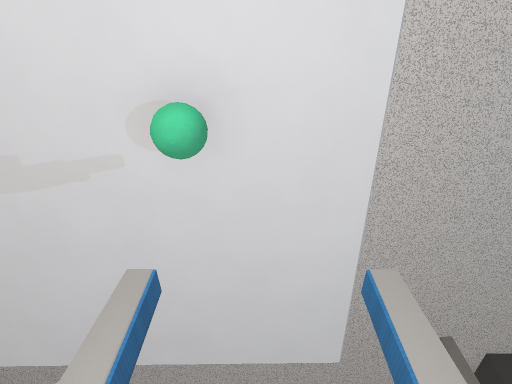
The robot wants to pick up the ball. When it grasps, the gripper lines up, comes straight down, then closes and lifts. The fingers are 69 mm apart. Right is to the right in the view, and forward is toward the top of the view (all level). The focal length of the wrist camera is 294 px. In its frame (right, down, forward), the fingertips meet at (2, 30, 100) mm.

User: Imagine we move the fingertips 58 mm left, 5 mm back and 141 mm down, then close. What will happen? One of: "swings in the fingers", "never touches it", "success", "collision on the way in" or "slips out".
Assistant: success

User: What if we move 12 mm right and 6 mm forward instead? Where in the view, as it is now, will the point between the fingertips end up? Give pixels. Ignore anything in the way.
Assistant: (296, 268)

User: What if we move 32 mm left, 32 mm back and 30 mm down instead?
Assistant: (194, 279)

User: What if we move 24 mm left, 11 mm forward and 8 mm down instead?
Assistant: (190, 237)

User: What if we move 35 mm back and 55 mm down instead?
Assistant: (259, 248)

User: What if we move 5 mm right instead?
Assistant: (275, 280)

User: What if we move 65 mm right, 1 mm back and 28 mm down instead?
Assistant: (415, 231)
